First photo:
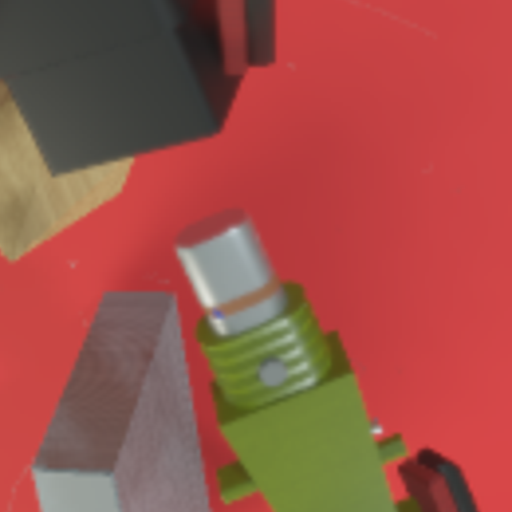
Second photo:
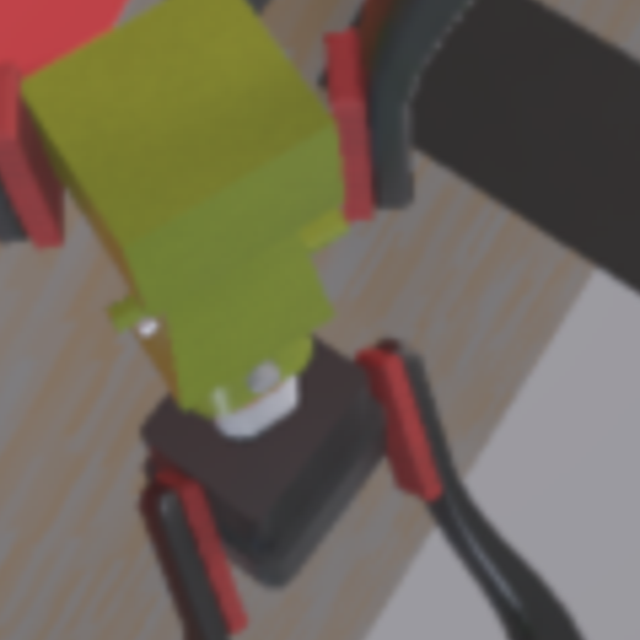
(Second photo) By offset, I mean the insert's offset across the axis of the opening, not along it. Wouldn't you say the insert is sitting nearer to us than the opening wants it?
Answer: Yes
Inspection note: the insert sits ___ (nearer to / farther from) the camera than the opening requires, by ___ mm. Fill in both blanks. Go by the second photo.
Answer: Nearer to, 5 mm
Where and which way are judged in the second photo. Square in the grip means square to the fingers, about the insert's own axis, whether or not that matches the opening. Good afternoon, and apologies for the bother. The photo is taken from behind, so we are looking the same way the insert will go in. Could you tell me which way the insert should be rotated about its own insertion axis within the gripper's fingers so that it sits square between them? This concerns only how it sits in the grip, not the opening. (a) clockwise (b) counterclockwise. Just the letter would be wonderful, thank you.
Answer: a
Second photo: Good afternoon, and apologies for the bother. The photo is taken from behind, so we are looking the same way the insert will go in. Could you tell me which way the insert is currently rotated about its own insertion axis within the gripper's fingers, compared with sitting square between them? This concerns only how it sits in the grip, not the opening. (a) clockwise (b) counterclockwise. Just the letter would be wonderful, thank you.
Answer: b
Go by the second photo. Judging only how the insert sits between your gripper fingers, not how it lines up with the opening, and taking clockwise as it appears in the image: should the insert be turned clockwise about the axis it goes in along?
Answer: Yes
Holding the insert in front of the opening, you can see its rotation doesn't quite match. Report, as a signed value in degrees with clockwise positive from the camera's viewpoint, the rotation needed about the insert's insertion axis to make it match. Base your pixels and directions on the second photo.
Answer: -20 degrees
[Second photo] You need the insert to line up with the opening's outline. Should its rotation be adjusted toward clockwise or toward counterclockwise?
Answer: It should be adjusted toward counterclockwise.
